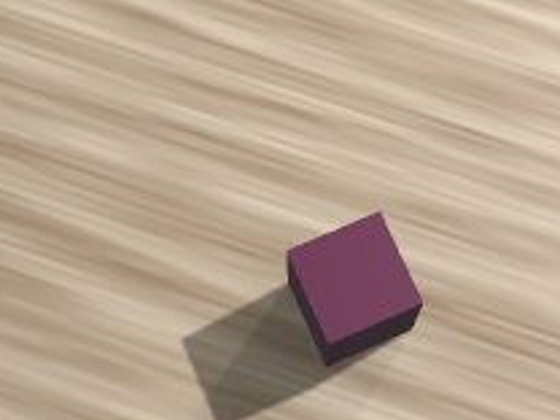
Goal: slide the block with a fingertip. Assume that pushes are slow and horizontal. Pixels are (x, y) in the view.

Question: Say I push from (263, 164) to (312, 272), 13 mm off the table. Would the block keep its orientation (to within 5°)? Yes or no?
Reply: No

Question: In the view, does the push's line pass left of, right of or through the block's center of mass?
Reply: Left of it

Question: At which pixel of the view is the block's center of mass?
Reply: (351, 292)

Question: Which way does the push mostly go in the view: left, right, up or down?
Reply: down
